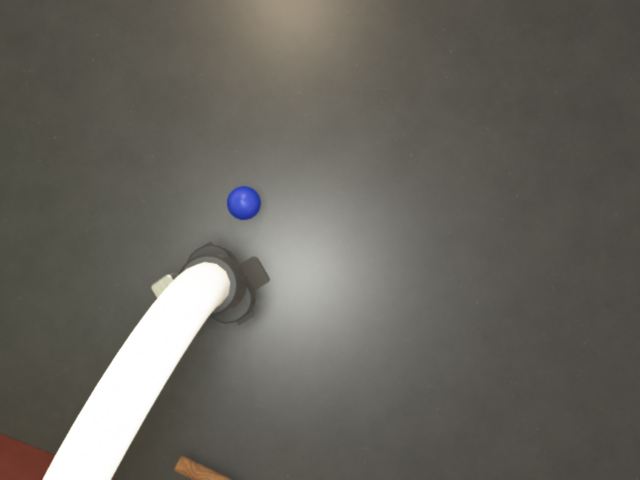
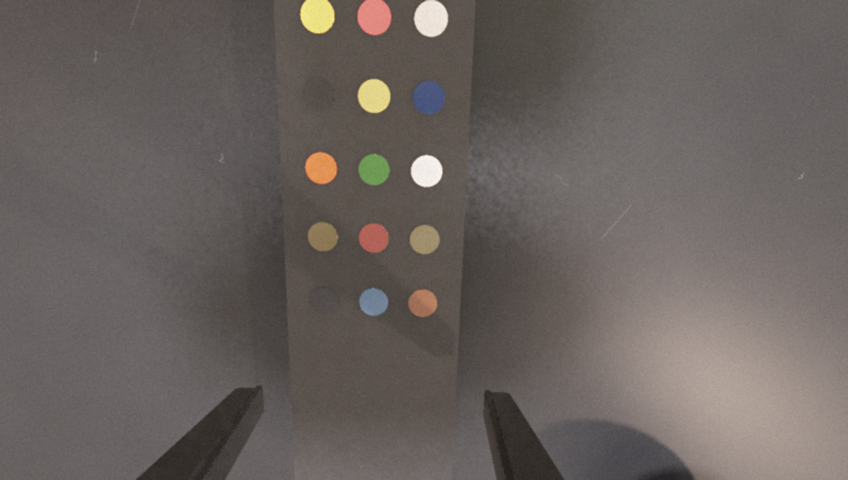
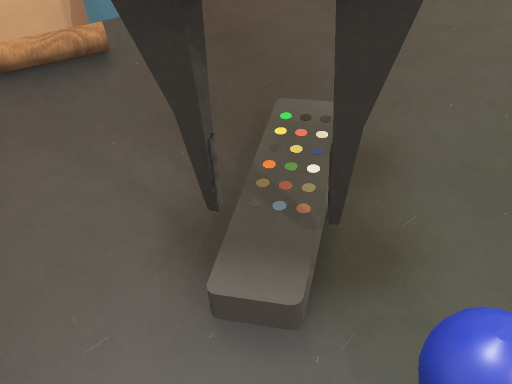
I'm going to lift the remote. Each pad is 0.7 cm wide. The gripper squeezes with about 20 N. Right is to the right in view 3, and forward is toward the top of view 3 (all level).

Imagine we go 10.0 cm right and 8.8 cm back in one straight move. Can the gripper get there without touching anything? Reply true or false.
false
